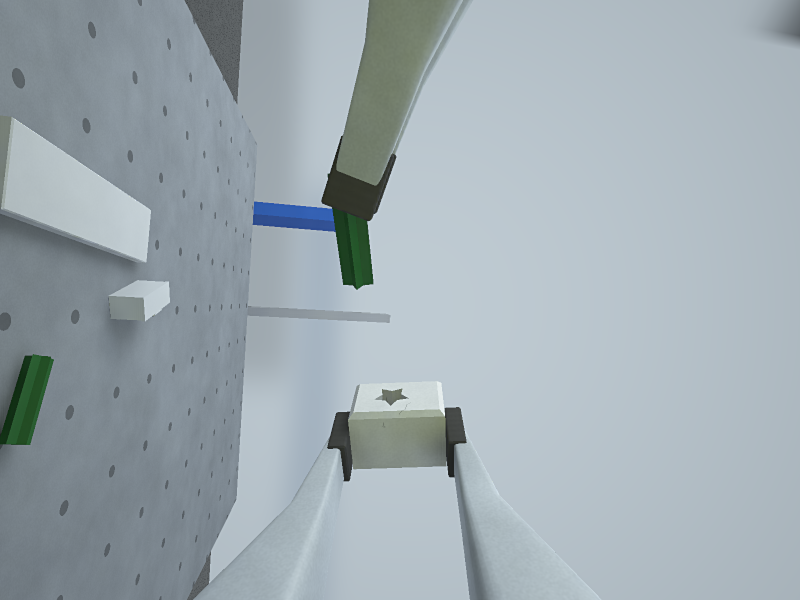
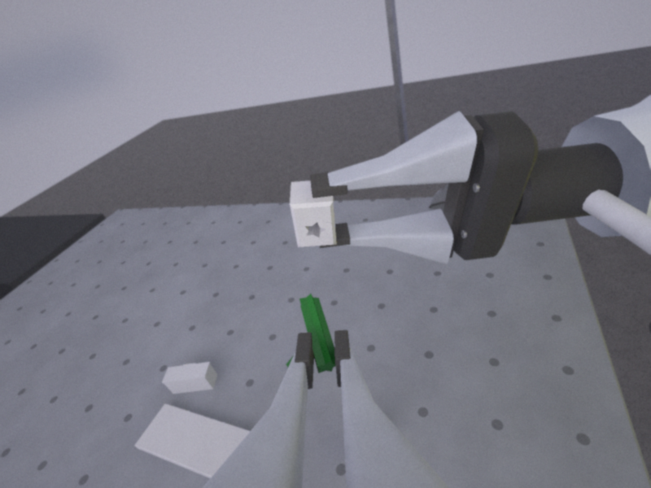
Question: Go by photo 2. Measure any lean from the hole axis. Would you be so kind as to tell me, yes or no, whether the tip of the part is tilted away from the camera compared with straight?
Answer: Yes
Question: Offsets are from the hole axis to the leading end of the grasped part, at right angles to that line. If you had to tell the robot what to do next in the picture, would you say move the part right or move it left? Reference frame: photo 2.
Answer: I'd say move it right.
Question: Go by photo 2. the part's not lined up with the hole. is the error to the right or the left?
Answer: to the left
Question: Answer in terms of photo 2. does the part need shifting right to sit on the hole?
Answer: yes
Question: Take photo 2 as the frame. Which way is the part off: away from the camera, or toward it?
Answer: away
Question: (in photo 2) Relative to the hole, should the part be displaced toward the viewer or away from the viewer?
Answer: Toward the viewer
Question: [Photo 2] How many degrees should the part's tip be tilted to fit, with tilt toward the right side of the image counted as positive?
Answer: 13.3°
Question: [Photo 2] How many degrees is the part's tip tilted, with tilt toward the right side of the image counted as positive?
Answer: -13.3°
